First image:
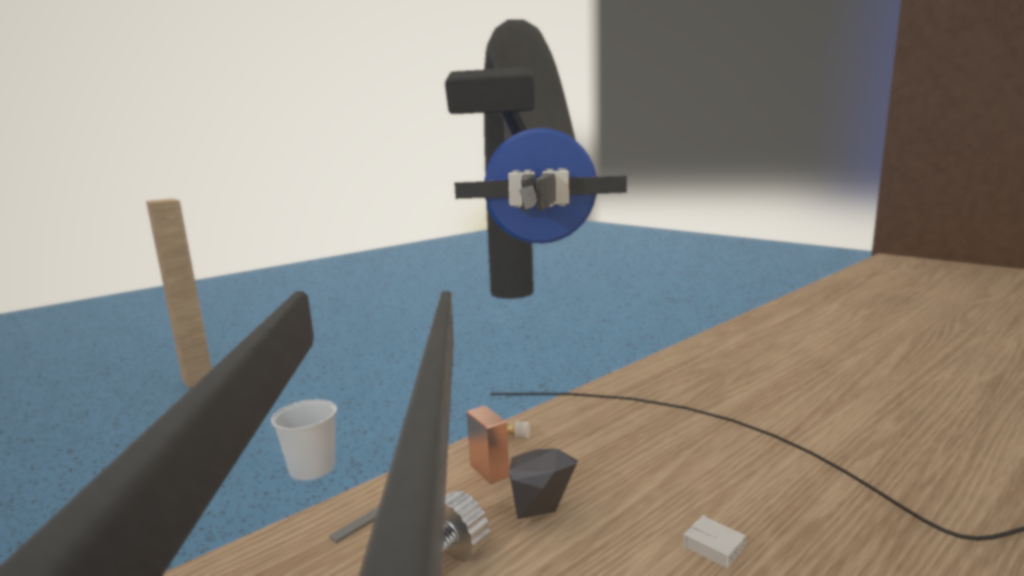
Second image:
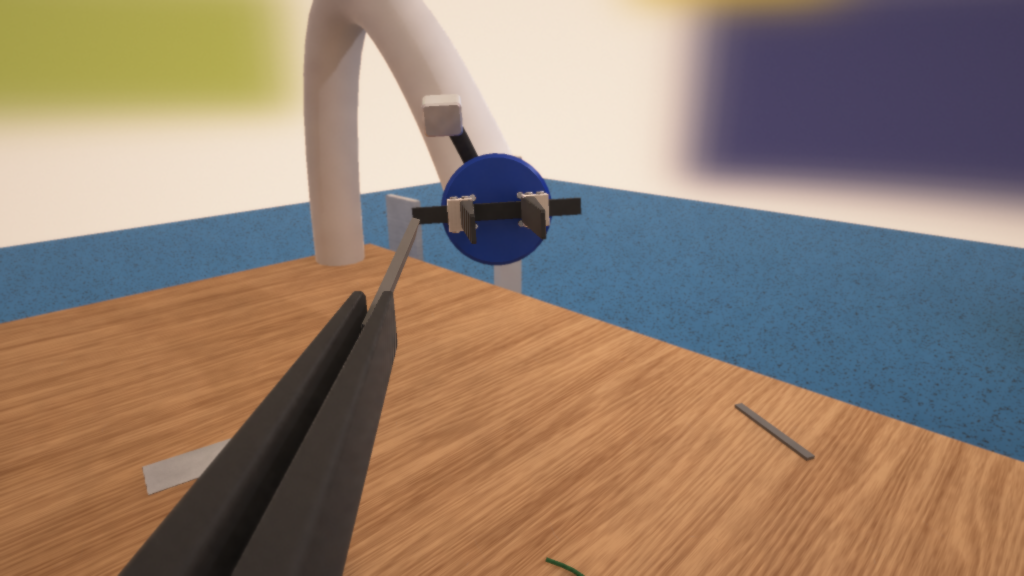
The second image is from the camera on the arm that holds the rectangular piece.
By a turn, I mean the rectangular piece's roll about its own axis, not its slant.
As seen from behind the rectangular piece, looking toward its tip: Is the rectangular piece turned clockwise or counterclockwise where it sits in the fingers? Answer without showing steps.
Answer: Clockwise
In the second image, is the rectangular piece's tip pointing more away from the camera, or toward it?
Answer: Away
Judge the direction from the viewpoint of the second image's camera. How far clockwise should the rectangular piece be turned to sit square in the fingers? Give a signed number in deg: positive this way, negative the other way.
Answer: -17
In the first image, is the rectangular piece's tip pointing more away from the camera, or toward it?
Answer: Toward
